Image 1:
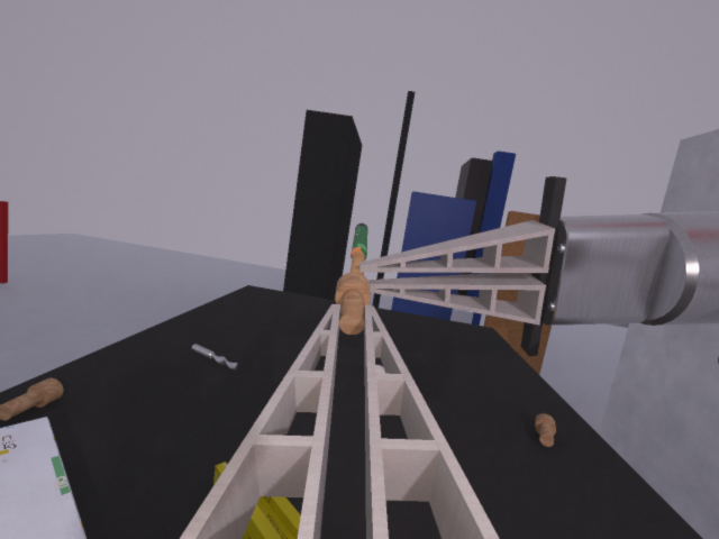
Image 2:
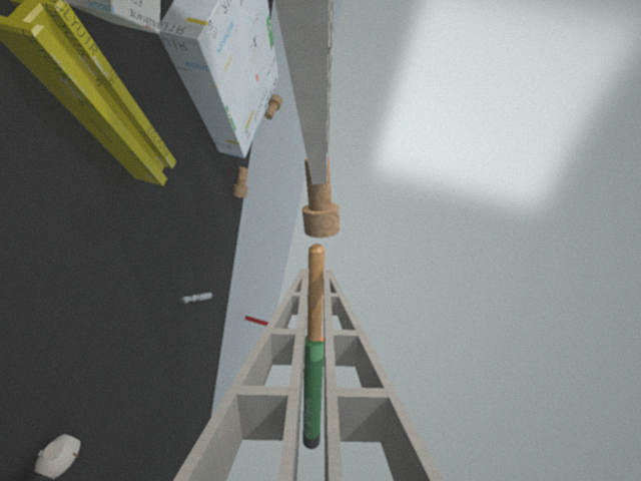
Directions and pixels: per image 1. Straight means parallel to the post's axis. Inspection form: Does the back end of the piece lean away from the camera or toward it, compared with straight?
The back end leans 6° away from the camera.

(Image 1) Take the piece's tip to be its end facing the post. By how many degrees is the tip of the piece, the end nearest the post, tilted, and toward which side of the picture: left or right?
2° to the left

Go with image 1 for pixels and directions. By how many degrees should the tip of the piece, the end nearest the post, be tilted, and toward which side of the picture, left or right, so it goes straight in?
2° to the right

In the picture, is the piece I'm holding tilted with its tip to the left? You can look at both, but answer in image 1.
Yes

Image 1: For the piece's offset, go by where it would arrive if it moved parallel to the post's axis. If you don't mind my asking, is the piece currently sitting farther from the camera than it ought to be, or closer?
closer

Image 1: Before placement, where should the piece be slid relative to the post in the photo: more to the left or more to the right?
It should be slid more to the right.
